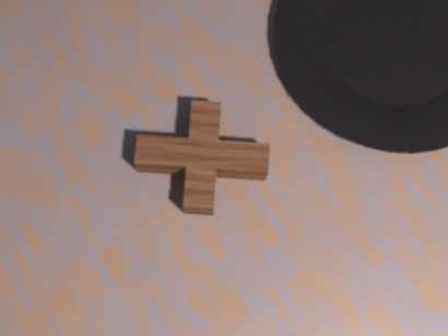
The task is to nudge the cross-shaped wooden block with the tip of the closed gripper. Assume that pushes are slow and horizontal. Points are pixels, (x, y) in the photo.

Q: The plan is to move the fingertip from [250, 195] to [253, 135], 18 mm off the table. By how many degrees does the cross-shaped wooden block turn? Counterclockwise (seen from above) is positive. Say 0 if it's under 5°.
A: 34
